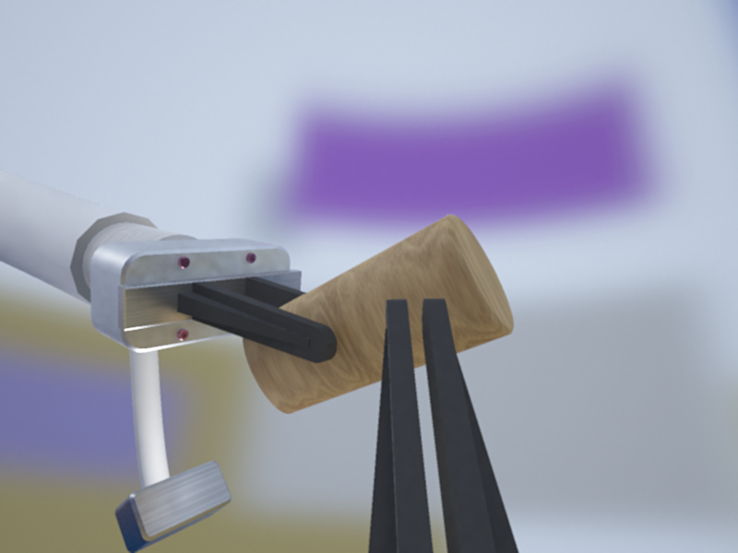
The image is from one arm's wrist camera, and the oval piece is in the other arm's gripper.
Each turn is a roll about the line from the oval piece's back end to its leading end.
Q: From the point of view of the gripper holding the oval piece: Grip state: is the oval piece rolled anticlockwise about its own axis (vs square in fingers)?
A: No
